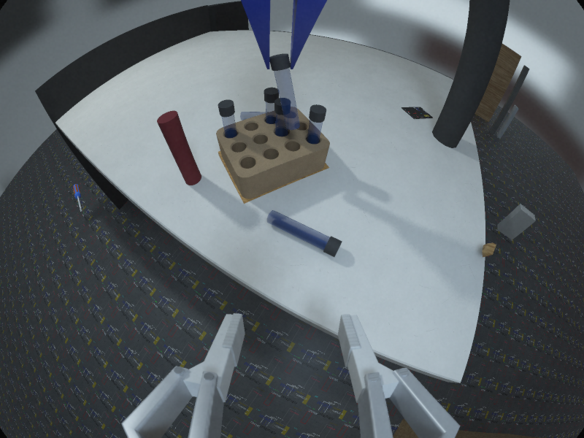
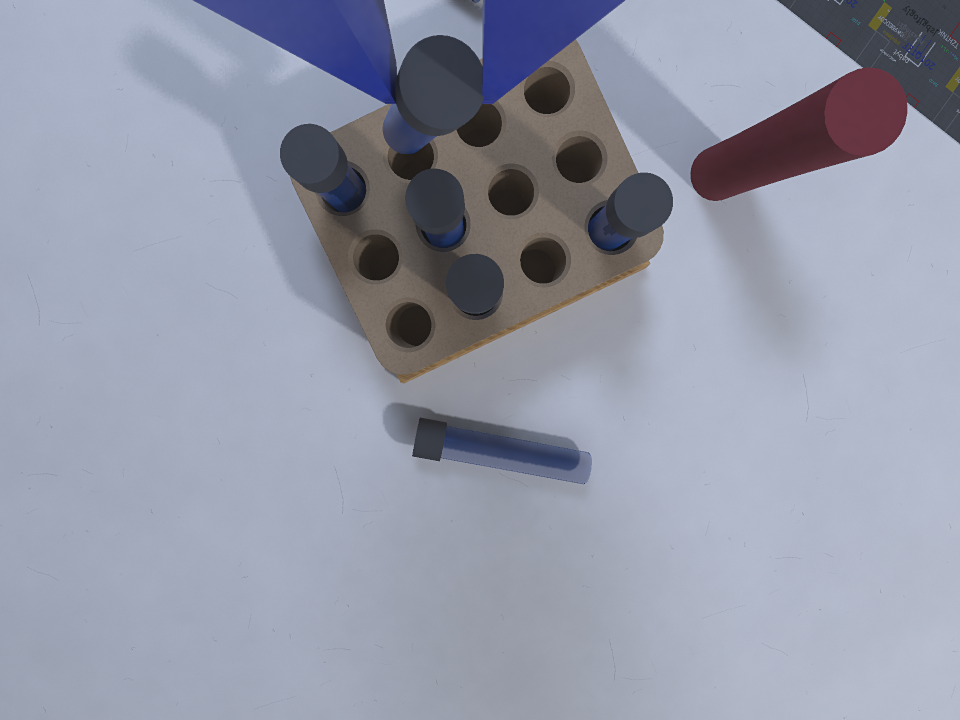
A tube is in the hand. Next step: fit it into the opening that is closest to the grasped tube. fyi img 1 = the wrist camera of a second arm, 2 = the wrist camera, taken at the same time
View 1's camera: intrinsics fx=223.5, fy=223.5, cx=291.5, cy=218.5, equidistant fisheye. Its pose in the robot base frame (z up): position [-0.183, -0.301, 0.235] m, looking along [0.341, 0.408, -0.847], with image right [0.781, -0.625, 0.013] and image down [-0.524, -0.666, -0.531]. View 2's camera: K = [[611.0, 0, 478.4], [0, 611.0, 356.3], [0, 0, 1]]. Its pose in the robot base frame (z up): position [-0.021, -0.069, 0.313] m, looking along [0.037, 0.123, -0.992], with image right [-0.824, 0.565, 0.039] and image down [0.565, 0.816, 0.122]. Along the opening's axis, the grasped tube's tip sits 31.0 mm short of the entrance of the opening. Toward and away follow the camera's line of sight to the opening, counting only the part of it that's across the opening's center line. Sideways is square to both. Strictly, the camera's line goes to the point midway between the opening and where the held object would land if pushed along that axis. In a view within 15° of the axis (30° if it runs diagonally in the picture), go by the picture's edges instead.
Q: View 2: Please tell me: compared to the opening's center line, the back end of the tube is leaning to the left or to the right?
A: right
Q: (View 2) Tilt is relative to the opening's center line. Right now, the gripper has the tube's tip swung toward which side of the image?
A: Left
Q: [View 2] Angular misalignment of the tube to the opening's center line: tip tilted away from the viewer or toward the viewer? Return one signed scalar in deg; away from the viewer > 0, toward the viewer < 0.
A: 15
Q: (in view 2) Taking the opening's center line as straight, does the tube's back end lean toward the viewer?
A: yes
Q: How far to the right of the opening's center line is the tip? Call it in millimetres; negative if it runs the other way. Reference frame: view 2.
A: 2
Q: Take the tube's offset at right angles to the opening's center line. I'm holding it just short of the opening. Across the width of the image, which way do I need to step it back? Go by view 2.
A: To the left.
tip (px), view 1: (293, 127)
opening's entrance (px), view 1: (293, 145)
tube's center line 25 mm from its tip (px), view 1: (289, 108)
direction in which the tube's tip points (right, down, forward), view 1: [0.17, 0.60, 0.78]
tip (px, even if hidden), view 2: (405, 130)
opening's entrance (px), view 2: (410, 155)
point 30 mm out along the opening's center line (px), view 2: (401, 131)
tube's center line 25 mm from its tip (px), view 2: (412, 121)
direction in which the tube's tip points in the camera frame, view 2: [-0.21, -0.23, 0.95]
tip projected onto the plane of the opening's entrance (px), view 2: (414, 155)
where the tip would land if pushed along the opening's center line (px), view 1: (291, 145)
